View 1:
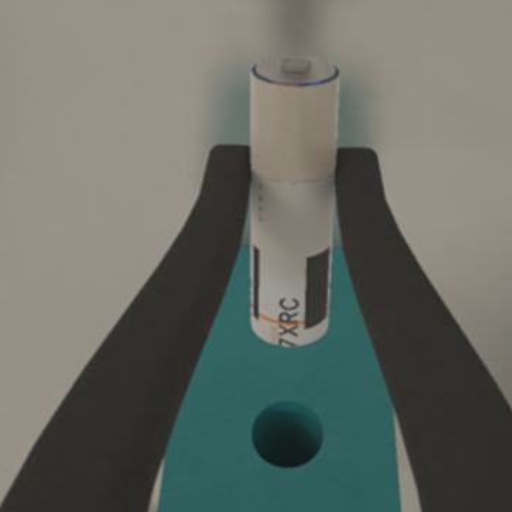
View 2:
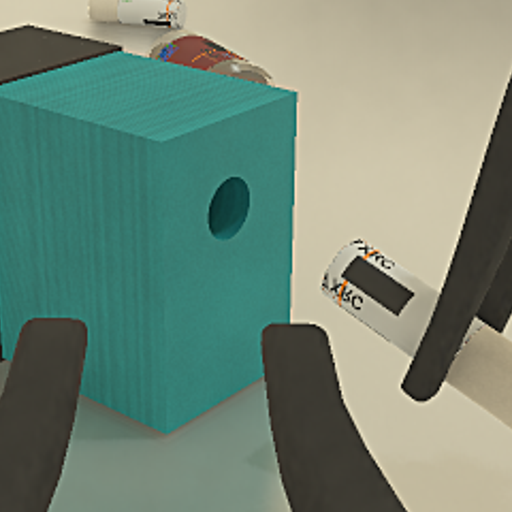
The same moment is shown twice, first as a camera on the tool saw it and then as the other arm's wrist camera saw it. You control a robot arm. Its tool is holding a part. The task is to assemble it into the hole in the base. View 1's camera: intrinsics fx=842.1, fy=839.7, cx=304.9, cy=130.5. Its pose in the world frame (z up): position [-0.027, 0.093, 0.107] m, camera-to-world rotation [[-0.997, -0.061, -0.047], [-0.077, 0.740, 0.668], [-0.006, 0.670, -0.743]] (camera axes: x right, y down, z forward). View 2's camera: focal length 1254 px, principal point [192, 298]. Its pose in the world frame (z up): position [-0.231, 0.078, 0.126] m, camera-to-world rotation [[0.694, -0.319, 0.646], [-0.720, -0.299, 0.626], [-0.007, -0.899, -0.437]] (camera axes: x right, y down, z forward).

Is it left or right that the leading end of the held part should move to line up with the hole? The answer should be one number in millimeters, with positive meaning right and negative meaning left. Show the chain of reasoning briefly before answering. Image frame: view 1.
Tip at [289, 323], hole at [287, 433]
Gap along the axis ≈ 31.1 mm
Pushed straight in, it lands at [287, 410]
Its miss has a component of 0.8 px left
Scale that way ≈ 4.82 px/mm
Offset = 0.8 / 4.82 = 0.2 mm
So: 0.2

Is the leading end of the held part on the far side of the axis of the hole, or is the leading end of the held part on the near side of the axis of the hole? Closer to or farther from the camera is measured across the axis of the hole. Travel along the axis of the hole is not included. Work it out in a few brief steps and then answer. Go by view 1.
View 1: tip at [289, 323], hole at [287, 433]
View 2: tip at [342, 266], hole at [229, 208]
Let g be the gap along the axis, d the offset away from view 1's camera, and s the offset to the right in view 1
s ≈ -0.2 mm
In view 1 it looks 19.2 mm out along the axis: 0.47 g + 0.88 d = 19.2
In view 2 it looks 26.6 mm out along the axis: 0.81 g + 0.27 d - 0.52 s = 26.6
Solving: g = 30.9 mm, d = 5.3 mm
So: Far side

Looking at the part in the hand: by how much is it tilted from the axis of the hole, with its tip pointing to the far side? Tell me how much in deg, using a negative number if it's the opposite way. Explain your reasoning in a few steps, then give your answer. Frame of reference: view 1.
Tip at [289, 323]
50 mm back along its center line: [295, 68]
If it were straight, that would be at [295, 121]
The difference has a component of 65.1 px to the far side
At about 4.15 px/mm, that's 65.1 / 4.15 = 15.7 mm
Its back end leans asin(15.7 / 50) = 18° that way, so its tip points to the near side
So: -18
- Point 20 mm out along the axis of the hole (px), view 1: [289, 380]
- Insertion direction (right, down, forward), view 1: [-0.03, 0.74, 0.67]
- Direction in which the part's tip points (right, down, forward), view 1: [-0.03, 0.91, 0.40]
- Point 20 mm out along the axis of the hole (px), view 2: [300, 231]
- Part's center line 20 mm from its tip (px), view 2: [416, 318]
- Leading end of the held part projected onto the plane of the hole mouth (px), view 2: [229, 229]

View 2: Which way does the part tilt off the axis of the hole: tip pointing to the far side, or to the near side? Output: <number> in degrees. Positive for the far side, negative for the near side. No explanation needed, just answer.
-9

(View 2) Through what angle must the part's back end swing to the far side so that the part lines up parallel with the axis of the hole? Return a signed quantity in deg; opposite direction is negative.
-9
